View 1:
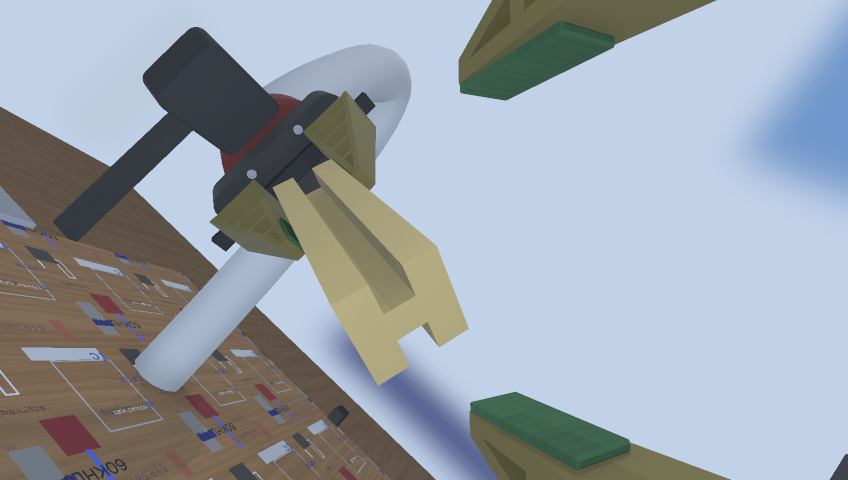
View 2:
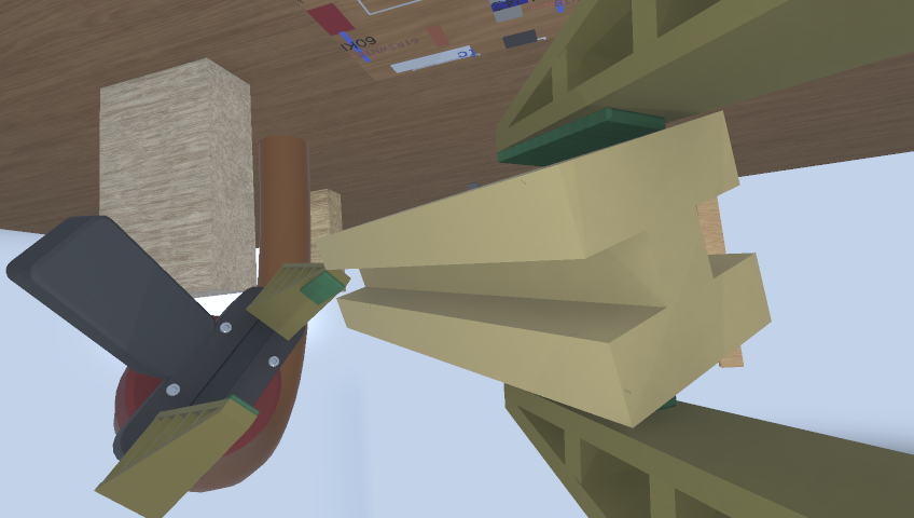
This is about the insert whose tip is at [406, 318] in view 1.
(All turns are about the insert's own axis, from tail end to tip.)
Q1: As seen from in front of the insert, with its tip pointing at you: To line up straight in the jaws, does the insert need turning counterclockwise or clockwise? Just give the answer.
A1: Counterclockwise
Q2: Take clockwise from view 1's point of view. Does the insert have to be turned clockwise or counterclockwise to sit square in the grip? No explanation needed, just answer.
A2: Counterclockwise
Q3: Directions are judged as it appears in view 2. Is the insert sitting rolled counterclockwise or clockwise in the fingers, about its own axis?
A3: Counterclockwise
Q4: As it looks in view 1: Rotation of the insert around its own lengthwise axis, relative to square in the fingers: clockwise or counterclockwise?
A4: Clockwise
